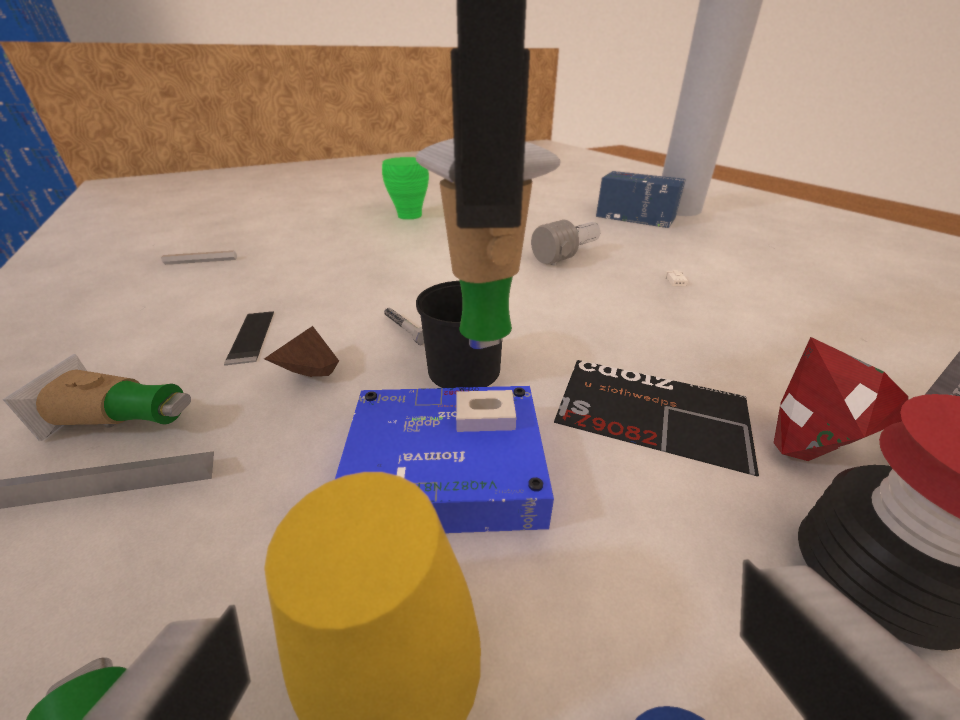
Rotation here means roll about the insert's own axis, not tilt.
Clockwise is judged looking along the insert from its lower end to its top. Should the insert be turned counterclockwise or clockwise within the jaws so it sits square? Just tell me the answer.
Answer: Counterclockwise

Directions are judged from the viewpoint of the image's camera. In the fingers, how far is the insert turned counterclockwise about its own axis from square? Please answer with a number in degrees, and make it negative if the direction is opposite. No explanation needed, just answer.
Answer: 24

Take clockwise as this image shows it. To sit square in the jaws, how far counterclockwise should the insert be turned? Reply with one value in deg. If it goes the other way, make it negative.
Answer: -24

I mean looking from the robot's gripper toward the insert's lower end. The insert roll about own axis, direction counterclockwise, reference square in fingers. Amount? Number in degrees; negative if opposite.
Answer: 24
